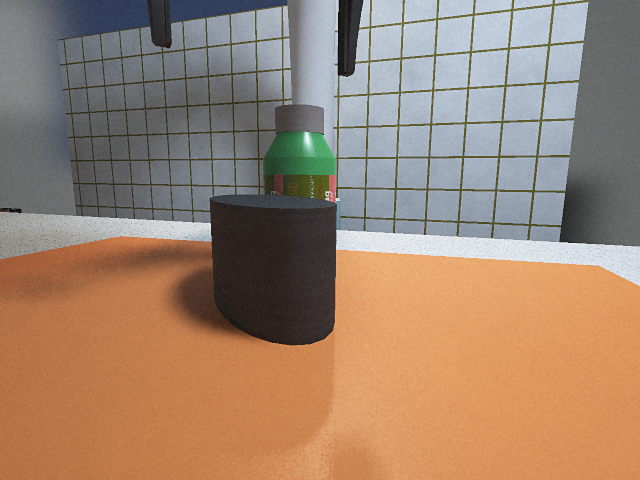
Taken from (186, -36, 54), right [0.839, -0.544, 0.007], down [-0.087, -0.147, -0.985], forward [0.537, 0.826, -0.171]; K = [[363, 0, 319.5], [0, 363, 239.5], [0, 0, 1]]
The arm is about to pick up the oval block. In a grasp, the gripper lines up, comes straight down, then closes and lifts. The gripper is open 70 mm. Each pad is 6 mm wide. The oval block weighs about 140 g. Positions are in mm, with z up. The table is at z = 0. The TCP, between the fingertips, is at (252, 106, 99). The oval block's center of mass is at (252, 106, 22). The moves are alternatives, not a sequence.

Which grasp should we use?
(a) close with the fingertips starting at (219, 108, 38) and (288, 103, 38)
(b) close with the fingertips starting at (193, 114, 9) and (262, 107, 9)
(a)

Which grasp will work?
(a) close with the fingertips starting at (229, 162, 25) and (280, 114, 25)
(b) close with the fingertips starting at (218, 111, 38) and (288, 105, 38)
(b)

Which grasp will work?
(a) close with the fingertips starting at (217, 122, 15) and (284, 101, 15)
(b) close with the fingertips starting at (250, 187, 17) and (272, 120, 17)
(a)

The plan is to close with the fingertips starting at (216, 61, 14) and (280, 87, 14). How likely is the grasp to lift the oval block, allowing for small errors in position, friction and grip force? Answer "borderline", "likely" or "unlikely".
borderline

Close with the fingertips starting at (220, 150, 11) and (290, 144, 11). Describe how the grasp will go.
A finger hits the bottle on the way in.

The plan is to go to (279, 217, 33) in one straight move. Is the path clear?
No

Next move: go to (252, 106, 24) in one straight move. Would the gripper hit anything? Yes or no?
No
